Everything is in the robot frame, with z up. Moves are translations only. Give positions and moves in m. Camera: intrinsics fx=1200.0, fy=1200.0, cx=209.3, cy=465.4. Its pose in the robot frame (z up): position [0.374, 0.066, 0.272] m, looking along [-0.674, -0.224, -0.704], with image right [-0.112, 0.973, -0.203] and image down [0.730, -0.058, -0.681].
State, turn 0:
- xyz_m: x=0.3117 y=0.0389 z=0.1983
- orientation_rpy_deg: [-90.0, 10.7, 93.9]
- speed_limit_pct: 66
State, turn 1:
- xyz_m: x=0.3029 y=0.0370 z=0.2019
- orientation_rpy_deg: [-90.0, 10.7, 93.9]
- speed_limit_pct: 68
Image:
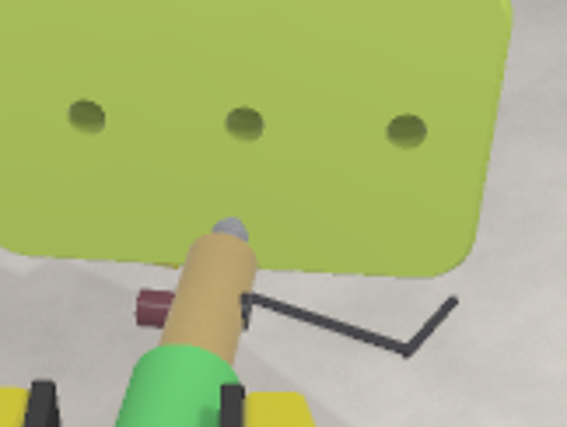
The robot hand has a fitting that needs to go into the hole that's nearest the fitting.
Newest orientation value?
[-90.0, 10.7, 93.9]

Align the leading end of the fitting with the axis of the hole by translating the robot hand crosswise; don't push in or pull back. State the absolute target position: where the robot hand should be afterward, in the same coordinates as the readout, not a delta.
x=0.3028 y=0.0380 z=0.2066
